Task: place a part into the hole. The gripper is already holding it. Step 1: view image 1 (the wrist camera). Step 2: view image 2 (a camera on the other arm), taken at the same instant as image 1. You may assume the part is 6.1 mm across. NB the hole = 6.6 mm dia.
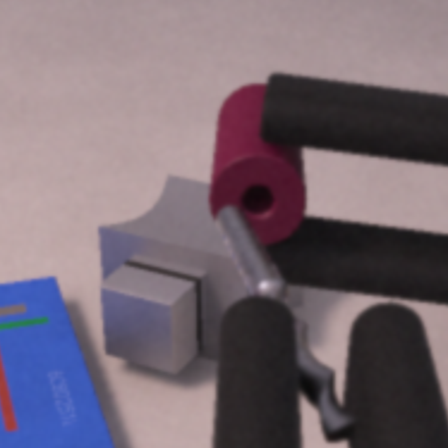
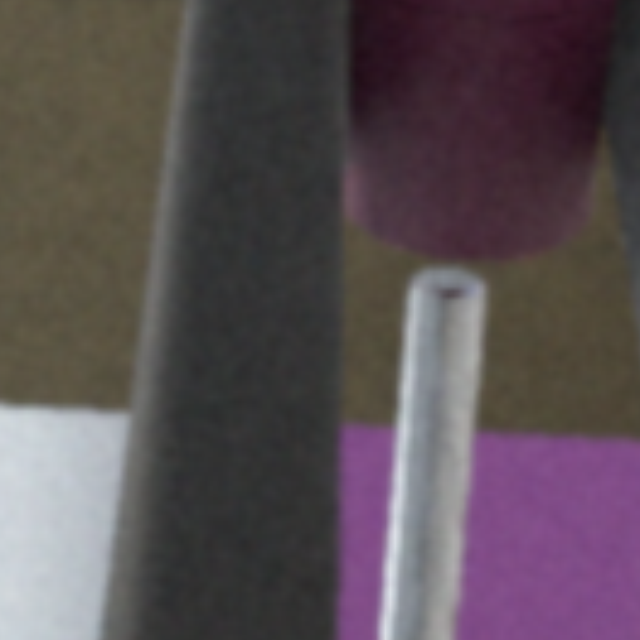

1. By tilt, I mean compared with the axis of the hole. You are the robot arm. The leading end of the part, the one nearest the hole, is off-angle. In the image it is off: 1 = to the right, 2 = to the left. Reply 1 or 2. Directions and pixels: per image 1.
2
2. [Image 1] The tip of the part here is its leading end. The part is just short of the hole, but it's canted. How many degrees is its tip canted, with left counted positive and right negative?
+13°
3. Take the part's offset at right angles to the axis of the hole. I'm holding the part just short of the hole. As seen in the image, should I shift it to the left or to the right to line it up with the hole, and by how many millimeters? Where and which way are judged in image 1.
To the right, 6 mm
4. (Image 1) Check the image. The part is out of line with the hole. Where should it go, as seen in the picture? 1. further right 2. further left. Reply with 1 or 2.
1
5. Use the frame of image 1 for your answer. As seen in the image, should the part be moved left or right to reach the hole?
Right
